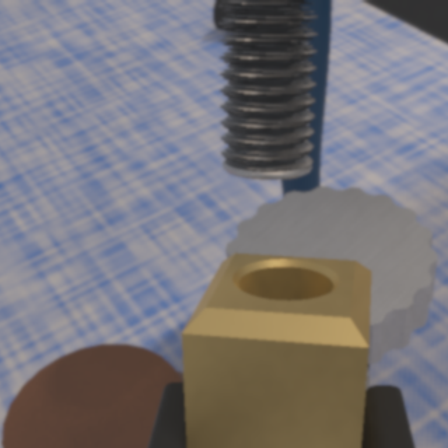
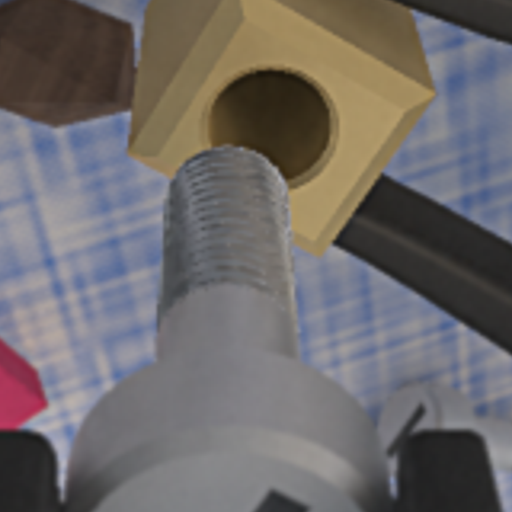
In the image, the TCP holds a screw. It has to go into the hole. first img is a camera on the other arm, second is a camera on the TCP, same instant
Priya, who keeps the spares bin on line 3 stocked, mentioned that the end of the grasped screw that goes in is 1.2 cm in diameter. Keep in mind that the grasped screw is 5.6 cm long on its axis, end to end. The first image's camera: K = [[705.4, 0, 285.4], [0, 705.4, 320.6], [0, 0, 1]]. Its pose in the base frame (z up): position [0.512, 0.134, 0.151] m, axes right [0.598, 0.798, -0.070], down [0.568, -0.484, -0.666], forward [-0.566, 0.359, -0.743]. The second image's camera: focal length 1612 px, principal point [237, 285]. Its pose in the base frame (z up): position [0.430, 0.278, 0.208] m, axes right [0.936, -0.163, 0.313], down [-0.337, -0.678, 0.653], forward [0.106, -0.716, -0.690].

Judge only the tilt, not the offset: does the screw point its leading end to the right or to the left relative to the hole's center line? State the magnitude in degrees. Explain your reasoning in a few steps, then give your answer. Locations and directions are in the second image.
Leading end at [227, 199]
30 mm back along its center line: [227, 366]
If it were straight, that would be at [227, 366]
The difference has a component of 0.0 px to the right
At about 12.63 px/mm, that's 0.0 / 12.63 = 0.0 mm
Its rear end leans asin(0.0 / 30) = 0° that way
So: 0°
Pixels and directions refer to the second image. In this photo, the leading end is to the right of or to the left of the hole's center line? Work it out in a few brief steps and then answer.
Leading end at [227, 199], hole at [269, 130]
Gap along the axis ≈ 13.8 mm
Pushed straight in, it lands at [227, 140]
Its miss has a component of 42.6 px to the left
Scale that way ≈ 9.73 px/mm
Offset = 42.6 / 9.73 = 4.4 mm
So: left
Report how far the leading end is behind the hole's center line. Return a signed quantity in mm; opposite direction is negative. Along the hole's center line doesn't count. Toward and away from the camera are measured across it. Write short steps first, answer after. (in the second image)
The second image: leading end at [227, 199], hole at [269, 130]
The first image: leading end at [266, 168], hole at [286, 278]
Let g be the gap along the axis, d the offset away from the second image's camera, and s the offset to the right in the second image
s ≈ -4.4 mm
In the second image it looks 6.3 mm out along the axis: 0.4 g + 0.92 d + 0.03 s = 6.3
In the first image it looks 14.1 mm out along the axis: 0.92 g - 0.17 d - 0.34 s = 14.1
Solving: g = 13.9 mm, d = 1.0 mm
So: 1.0
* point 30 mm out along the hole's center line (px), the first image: [291, 37]
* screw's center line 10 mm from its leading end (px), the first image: [267, 88]
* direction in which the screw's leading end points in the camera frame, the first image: [-0.02, 0.90, 0.44]
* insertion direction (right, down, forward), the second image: [-0.01, -0.49, 0.87]
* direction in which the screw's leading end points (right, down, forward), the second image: [-0.01, -0.49, 0.87]
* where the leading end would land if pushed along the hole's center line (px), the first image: [265, 268]
